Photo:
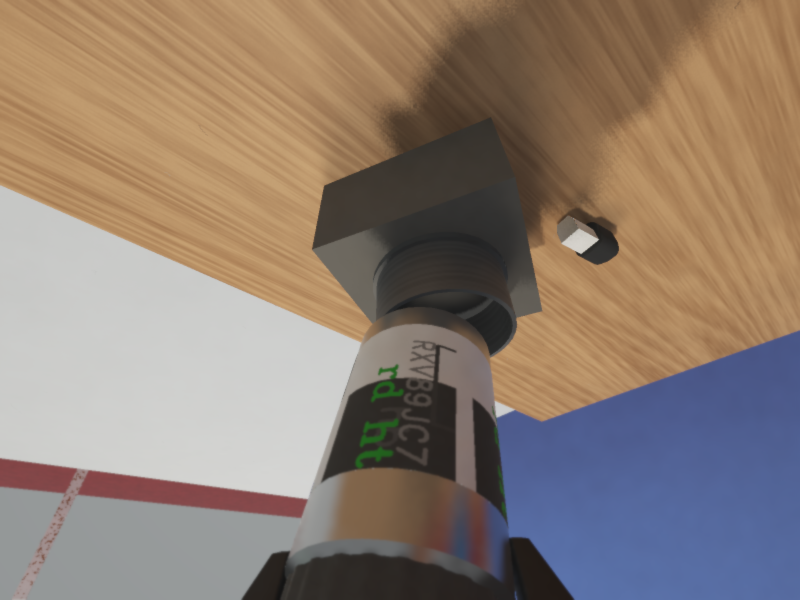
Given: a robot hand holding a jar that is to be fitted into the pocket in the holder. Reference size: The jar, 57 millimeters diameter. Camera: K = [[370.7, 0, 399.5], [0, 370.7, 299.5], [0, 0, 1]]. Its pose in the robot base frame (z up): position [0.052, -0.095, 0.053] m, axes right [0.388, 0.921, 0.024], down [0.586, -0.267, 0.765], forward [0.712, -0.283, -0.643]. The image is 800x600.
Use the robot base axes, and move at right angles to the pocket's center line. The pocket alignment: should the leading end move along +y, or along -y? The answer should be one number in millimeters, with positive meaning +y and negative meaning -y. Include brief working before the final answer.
Move right ≈ 10.8 mm, along [0.27, 0.96, 0.00]
Move to the far side ≈ 1.7 mm, along [0.96, -0.27, 0.00]
y: 10.8 × 0.96 + 1.7 × -0.27 = 9.9 mm
Answer: 9.9
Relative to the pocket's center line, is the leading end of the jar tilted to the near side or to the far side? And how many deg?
18 degrees to the far side
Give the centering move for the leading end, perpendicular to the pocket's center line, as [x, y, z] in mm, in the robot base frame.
[4.6, 10.0, 0.0]
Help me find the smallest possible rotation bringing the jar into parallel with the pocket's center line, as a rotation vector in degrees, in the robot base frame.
[-2, 19, 0]
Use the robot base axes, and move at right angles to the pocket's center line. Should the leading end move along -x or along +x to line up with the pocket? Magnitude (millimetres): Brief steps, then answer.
Move right ≈ 10.8 mm, along [0.27, 0.96, 0.00]
Move to the far side ≈ 1.7 mm, along [0.96, -0.27, 0.00]
x: 10.8 × 0.27 + 1.7 × 0.96 = 4.5 mm
Answer: 4.5 mm +x
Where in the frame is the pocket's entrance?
(445, 335)
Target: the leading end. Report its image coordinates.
(423, 357)
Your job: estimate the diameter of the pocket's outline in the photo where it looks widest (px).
133
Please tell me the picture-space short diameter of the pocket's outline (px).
75
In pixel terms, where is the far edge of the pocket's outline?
(447, 367)
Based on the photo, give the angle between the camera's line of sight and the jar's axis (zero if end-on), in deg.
42
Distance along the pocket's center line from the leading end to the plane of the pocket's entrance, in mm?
11.9 mm
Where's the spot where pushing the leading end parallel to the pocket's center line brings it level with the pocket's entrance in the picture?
(422, 335)
